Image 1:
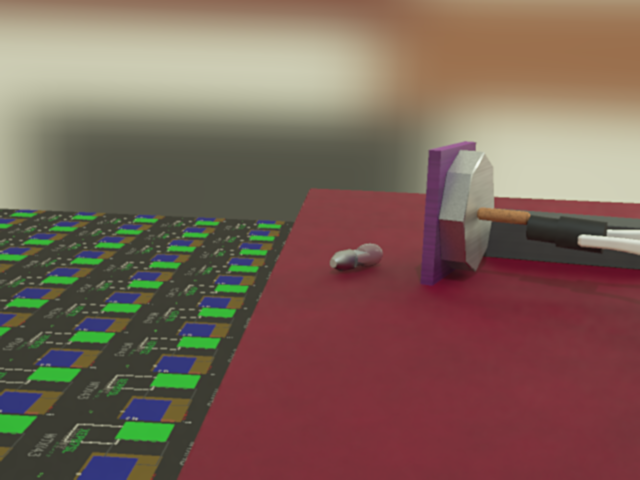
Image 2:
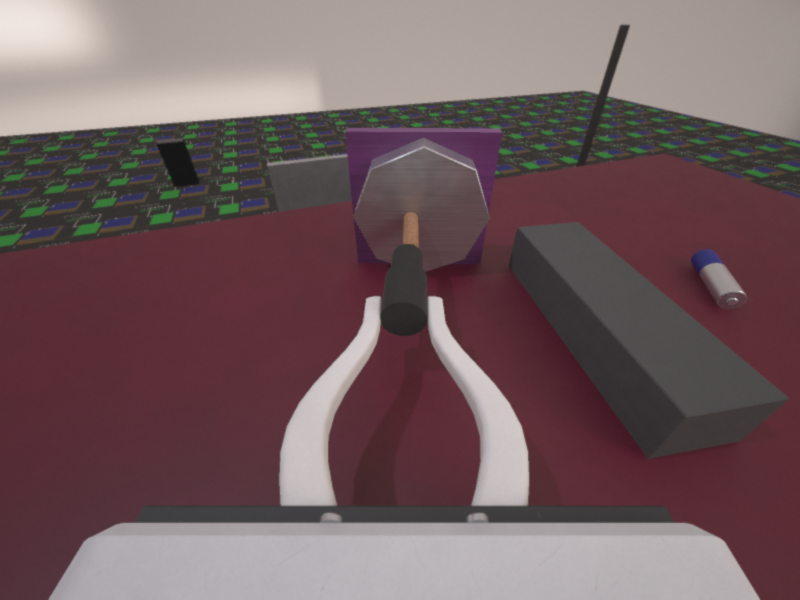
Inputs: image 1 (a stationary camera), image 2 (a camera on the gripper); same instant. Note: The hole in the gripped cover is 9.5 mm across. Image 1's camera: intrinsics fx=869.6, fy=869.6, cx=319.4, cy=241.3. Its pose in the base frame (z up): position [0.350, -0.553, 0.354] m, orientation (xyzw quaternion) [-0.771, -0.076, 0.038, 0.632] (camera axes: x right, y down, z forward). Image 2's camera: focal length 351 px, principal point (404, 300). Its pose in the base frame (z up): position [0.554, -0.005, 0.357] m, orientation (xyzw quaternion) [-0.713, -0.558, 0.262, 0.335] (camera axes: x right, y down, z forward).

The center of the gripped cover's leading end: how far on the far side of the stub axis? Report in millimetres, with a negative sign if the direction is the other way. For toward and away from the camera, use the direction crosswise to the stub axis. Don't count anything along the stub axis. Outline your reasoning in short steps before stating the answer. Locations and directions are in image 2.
Image 2: leading end at (407, 256), stub at (410, 247)
Image 1: leading end at (529, 227), stub at (529, 218)
Let g be the gap along the axis, d the offset away from image 2's camera, and s the offset to the right in image 2
s ≈ -1.7 mm
In image 2 it looks 4.9 mm out along the axis: 0.52 g + 0.86 d + 0.01 s = 4.9
In image 1 it looks 0.3 mm out along the axis: 0.98 g + 0.03 d + 0.17 s = 0.3
Solving: g = 0.4 mm, d = 5.5 mm
=> 5.5
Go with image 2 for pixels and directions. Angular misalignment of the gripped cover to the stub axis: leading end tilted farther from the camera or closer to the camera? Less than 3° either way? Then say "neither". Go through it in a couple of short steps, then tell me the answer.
Leading end at (407, 256)
30 mm back along its center line: (405, 292)
If it were straight, that would be at (407, 290)
The difference has a component of 1.4 px farther from the camera
At about 1.63 px/mm, that's 1.4 / 1.63 = 0.9 mm
Its tail end leans asin(0.9 / 30) = 2° that way, so its leading end points closer to the camera
=> neither
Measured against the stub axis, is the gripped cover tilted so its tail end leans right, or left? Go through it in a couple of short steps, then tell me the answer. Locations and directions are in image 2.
Leading end at (407, 256)
30 mm back along its center line: (405, 292)
If it were straight, that would be at (407, 290)
The difference has a component of 1.7 px left
At about 2.08 px/mm, that's 1.7 / 2.08 = 0.8 mm
Its tail end leans asin(0.8 / 30) = 2° that way, so its leading end points right
=> Left
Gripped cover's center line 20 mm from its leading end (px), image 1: (559, 231)
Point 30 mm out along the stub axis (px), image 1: (575, 223)
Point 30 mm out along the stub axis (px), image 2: (410, 281)
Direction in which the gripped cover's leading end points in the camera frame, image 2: [0.04, -0.66, 0.75]
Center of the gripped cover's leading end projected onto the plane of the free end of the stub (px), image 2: (407, 256)
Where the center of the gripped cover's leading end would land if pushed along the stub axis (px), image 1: (528, 227)
